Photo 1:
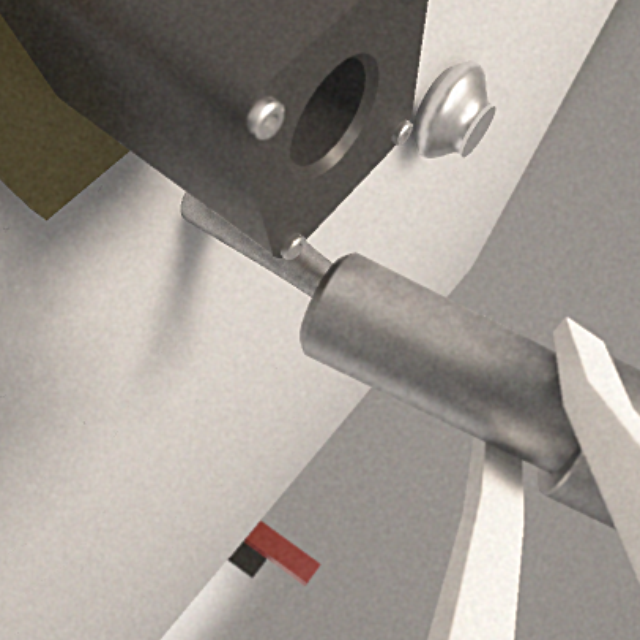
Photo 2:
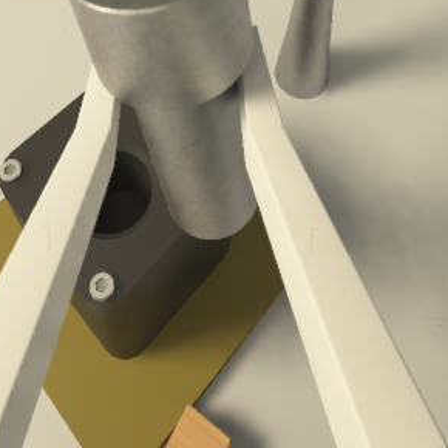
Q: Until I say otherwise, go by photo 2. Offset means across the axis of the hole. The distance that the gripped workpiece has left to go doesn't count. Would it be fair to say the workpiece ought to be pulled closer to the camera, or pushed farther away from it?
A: pushed

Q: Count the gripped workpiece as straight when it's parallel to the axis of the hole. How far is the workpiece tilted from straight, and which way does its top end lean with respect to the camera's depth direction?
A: 9 degrees, top end away from the camera

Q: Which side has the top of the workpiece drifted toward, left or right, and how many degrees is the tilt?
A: Left, 6°

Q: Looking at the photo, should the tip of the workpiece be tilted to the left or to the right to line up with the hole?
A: To the left.

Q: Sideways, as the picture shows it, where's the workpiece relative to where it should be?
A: Too far right

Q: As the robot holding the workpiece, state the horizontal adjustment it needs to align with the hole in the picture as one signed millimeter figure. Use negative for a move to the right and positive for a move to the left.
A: +27.8 mm
